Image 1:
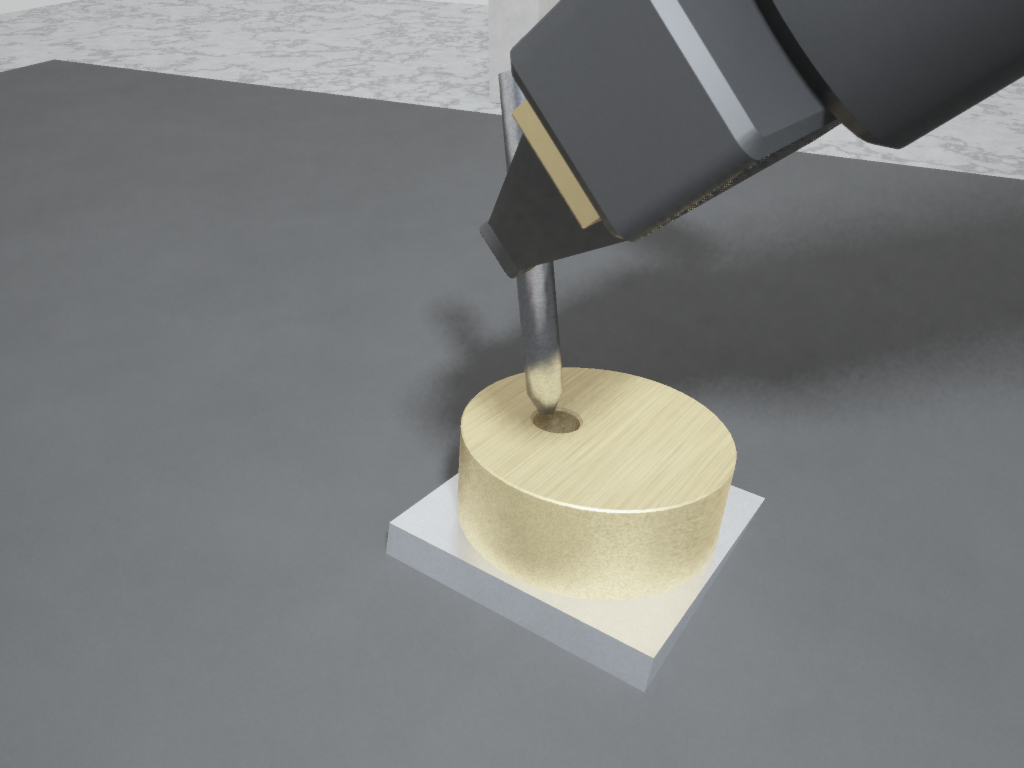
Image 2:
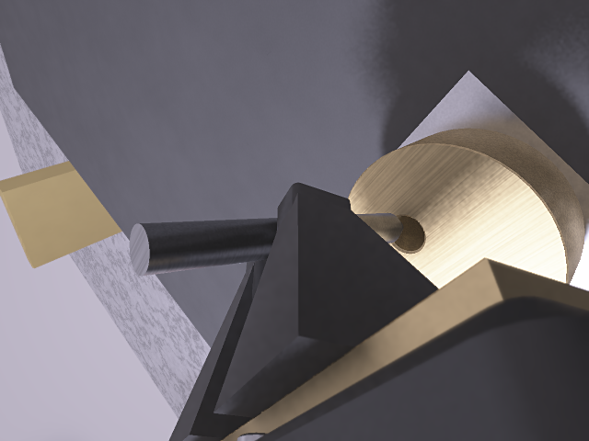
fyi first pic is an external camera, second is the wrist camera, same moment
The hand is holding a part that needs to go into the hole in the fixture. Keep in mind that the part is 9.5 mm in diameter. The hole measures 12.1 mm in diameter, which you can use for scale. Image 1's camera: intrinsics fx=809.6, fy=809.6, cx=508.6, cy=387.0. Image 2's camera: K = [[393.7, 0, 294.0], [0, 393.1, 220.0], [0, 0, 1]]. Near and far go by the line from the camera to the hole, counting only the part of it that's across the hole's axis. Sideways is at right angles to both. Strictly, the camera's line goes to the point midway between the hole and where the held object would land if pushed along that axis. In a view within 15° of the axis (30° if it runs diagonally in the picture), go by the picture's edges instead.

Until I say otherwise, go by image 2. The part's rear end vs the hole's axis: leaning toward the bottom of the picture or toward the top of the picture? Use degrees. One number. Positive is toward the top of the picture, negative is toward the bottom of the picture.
16.2
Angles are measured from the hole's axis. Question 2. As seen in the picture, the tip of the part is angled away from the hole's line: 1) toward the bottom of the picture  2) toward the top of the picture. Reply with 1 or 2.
1
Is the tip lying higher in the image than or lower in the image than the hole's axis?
higher
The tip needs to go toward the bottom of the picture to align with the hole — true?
yes
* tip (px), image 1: [546, 412]
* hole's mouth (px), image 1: [556, 419]
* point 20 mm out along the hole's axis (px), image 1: [564, 348]
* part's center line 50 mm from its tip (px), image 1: [530, 214]
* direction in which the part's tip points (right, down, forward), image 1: [0.09, 0.97, 0.23]
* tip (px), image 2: [398, 227]
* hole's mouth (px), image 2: [405, 234]
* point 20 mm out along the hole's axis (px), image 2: [372, 259]
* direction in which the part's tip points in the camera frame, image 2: [0.74, -0.04, 0.67]
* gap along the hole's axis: 1 mm
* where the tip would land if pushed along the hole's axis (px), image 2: [399, 226]
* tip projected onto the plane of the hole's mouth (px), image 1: [546, 415]
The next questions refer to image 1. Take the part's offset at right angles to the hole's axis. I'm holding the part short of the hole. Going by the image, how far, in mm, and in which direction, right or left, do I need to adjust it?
3 mm, right
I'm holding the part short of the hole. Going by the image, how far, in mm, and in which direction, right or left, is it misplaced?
3 mm, left
